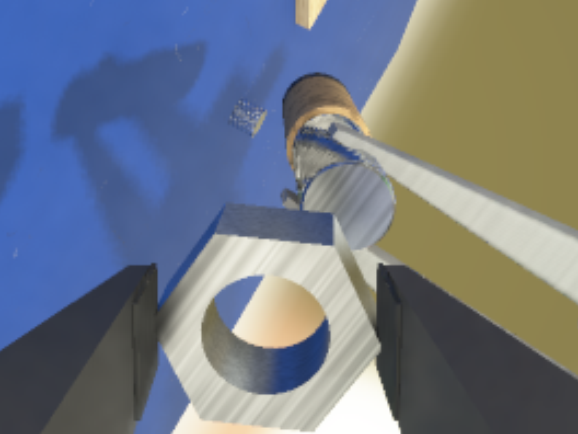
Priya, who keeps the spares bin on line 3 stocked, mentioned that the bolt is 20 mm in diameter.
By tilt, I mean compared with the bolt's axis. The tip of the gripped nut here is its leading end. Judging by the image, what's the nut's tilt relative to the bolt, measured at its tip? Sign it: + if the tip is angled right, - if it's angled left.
4°

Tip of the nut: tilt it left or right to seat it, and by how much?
Left by 4°

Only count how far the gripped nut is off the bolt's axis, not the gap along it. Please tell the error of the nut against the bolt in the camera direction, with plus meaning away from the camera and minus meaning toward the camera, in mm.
+6 mm

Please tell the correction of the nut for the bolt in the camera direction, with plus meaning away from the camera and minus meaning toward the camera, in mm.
-6 mm

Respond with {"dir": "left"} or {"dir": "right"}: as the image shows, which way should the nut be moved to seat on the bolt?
{"dir": "right"}

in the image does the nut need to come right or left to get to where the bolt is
right

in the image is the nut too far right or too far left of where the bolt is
too far left
